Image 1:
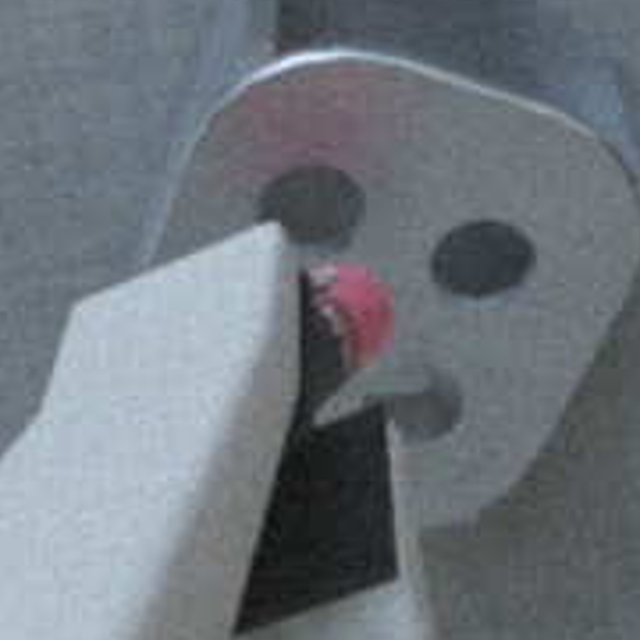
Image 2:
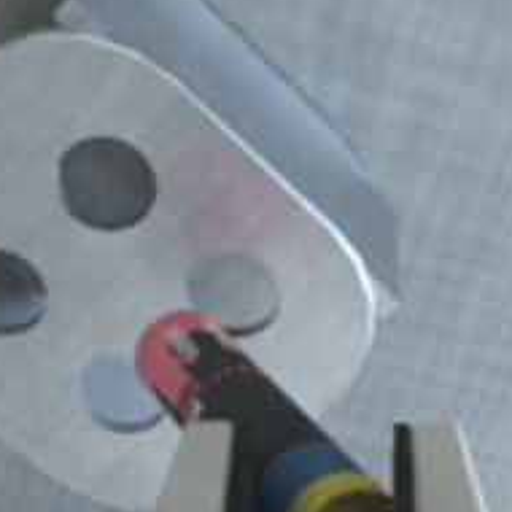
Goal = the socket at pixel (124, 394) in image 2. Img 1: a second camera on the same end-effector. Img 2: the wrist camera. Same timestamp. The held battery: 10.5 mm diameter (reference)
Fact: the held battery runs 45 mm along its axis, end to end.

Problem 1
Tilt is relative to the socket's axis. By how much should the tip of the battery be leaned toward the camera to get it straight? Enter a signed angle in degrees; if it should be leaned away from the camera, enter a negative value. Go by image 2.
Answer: 11.9°
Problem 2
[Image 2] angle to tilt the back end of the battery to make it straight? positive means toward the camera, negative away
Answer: -11.9°
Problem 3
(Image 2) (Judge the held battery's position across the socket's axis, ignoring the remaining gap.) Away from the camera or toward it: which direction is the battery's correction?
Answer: Away from the camera.
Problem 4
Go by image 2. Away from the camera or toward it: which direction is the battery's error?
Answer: Toward the camera.
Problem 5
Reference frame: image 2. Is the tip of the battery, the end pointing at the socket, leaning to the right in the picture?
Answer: No
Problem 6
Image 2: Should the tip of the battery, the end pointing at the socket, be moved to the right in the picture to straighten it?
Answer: Yes
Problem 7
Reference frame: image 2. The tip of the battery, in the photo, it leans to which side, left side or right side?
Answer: left
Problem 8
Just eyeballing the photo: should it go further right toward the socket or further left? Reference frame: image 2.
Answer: It should go further left.
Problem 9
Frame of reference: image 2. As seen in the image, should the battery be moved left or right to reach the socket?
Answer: Left
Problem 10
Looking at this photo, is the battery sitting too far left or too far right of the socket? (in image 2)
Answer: It's sitting too far right.
